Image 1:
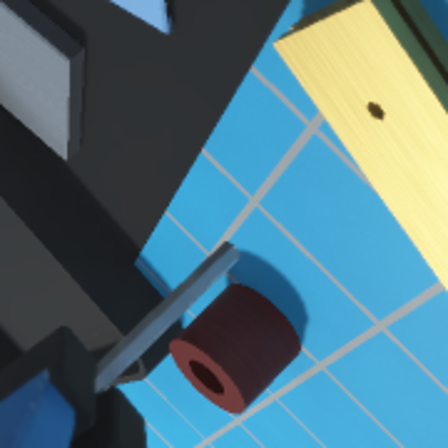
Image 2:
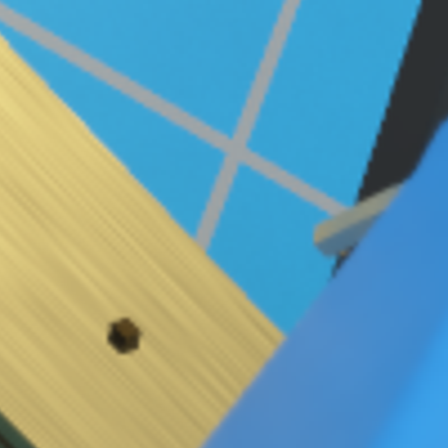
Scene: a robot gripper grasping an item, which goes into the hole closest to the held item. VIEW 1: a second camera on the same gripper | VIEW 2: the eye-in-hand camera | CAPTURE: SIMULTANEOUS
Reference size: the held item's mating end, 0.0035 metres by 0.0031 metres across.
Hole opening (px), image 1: [375, 111]
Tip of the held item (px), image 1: [233, 249]
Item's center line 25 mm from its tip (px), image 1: [116, 361]
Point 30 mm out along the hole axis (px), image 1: [251, 231]
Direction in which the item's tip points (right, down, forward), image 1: [0.69, -0.65, 0.32]
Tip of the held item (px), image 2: [327, 240]
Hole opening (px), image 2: [124, 336]
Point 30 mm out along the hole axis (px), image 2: [299, 253]
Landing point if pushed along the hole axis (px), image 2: [124, 336]
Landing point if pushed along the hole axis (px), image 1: [375, 111]

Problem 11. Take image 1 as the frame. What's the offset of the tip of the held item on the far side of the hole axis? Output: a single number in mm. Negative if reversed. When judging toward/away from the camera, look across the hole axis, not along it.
0.0

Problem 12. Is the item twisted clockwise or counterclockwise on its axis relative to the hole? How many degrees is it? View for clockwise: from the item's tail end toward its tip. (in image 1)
Hard to tell from this view: probably between 8° clockwise and 22° counterclockwise. A closer look or another angle would help.

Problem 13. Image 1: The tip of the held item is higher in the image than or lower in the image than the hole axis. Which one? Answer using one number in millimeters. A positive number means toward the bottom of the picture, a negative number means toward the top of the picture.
0.0
